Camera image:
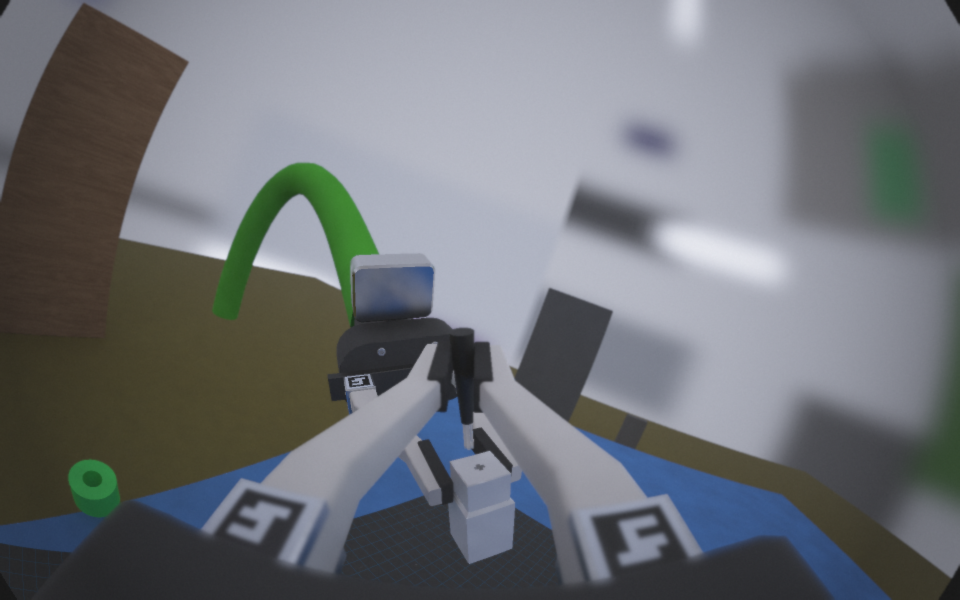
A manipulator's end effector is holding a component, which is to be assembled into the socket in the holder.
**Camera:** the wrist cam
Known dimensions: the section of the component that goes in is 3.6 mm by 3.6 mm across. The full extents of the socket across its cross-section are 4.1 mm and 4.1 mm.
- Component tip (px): (469, 447)
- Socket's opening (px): (479, 467)
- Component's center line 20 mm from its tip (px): (466, 404)
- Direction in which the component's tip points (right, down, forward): [0.04, 0.98, 0.19]
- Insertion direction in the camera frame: [0.01, 0.99, 0.15]
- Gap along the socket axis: 3 mm
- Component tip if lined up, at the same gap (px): (479, 460)
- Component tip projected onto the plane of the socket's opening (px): (469, 453)
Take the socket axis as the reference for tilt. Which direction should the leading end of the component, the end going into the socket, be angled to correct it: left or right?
left
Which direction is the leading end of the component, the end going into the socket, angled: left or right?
right
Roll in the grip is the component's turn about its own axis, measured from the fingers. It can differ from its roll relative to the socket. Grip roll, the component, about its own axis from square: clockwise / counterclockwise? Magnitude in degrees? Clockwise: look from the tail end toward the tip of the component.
Can't tell exactly from this view: somewhere between 29.0° clockwise and 12.0° counterclockwise. I'd look again from closer, or from another side.
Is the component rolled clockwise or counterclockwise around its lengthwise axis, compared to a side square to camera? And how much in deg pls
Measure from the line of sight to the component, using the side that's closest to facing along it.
Can't tell exactly from this view: probably between 34.0° clockwise and 8.0° counterclockwise. A closer look or another angle would help.
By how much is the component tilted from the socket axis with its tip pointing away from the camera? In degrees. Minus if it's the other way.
2.3
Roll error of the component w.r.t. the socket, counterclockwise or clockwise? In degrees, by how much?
Hard to tell from this view: somewhere between 43.0° clockwise and 1.0° clockwise. A closer look or another angle would help.
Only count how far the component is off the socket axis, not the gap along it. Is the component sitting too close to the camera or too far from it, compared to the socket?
Too far
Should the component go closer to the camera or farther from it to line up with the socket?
Closer
